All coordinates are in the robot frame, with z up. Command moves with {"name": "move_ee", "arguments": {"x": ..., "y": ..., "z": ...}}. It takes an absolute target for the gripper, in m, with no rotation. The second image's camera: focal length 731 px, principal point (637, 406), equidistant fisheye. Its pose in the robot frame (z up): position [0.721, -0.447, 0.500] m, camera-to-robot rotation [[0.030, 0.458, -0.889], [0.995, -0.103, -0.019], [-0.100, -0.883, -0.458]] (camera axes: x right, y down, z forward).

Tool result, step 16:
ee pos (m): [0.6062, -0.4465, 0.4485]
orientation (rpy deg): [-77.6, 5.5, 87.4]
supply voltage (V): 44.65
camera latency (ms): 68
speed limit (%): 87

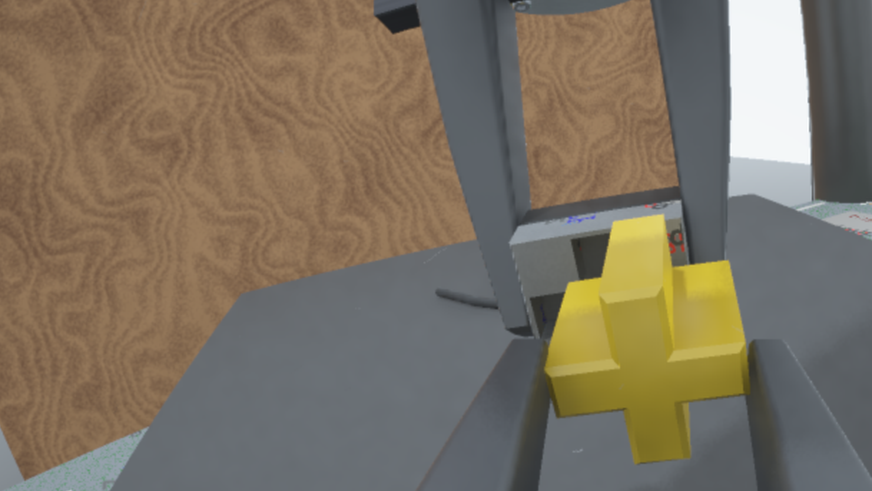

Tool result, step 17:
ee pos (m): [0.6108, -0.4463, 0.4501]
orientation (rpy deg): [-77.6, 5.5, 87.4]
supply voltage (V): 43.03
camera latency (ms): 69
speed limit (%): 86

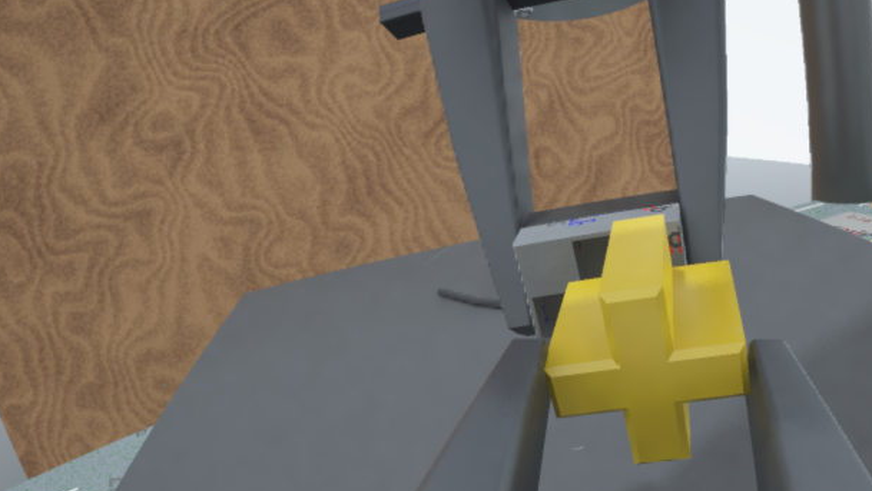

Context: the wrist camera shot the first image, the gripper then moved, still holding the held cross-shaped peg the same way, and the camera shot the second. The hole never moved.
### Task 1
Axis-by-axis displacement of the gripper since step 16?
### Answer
[0.0046, 0.0002, 0.0016]
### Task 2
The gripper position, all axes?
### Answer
[0.6108, -0.4463, 0.4501]
